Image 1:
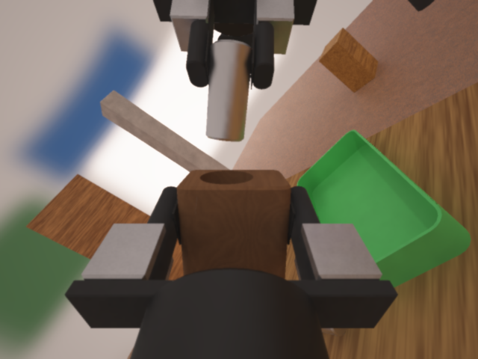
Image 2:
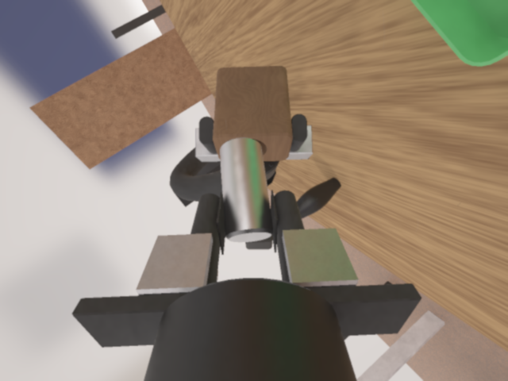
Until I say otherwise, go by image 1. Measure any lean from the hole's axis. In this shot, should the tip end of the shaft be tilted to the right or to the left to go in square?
It should be tilted to the right.

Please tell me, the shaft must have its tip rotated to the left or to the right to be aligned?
To the right.

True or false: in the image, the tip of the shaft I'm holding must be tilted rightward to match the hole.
True

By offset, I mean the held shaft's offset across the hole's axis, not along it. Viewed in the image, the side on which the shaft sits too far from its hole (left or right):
Left

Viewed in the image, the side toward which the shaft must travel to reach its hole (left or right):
Right

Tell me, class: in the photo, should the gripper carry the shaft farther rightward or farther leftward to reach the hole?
It should carry it farther rightward.

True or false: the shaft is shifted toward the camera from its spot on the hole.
False

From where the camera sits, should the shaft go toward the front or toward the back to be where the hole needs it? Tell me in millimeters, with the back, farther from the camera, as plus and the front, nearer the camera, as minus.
-30 mm

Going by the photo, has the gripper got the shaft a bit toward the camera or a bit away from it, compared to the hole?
A bit away from the camera, 30 mm.
